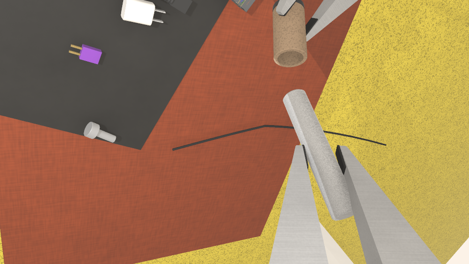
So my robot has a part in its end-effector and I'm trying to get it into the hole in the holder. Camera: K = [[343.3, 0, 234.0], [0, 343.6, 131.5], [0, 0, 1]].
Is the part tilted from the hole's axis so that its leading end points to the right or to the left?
left
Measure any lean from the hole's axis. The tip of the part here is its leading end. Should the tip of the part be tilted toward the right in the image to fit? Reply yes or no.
yes
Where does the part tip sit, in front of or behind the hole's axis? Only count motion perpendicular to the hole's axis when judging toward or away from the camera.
in front
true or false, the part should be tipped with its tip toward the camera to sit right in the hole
true
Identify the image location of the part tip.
(293, 95)
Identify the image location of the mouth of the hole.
(290, 58)
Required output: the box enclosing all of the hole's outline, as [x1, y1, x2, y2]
[277, 51, 303, 65]
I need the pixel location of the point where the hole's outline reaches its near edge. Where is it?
(290, 51)
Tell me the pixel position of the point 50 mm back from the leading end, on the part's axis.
(328, 174)
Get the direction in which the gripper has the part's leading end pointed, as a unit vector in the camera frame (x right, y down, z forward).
[-0.26, -0.84, 0.48]
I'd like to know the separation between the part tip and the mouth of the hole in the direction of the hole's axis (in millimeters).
28.5 mm
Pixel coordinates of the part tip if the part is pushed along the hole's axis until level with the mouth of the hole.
(291, 53)
